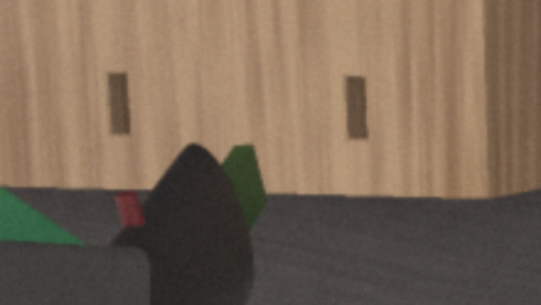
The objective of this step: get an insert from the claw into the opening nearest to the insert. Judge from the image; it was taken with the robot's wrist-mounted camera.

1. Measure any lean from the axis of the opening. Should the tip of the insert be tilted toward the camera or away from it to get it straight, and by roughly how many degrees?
Toward the camera, 14°
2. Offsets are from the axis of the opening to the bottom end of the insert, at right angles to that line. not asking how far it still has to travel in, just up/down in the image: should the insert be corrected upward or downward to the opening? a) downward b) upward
b
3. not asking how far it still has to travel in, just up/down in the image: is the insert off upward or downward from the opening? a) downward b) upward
a
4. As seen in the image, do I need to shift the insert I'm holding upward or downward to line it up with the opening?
upward
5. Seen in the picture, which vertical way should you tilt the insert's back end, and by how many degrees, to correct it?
Up, 20°
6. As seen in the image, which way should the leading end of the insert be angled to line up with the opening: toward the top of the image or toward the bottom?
bottom
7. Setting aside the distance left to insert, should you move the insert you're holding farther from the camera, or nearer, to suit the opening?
Nearer
